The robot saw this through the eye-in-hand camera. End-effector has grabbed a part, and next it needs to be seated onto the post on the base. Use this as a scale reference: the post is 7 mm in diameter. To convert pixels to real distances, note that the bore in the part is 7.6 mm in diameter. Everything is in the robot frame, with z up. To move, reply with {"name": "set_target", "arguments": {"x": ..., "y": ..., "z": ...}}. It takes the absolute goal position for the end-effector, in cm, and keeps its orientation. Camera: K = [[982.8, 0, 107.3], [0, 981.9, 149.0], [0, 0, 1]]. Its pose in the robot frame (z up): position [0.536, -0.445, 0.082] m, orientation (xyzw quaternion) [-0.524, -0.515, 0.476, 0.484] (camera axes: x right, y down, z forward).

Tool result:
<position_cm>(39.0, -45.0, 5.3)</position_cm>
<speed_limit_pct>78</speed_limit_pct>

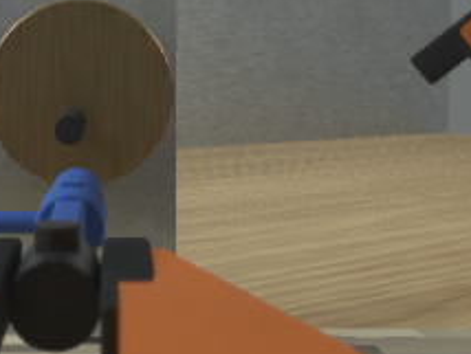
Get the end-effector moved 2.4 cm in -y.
{"name": "set_target", "arguments": {"x": 39.0, "y": -47.4, "z": 5.3}}

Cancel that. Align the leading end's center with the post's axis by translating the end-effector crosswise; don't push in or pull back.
{"name": "set_target", "arguments": {"x": 39.0, "y": -45.2, "z": 6.6}}
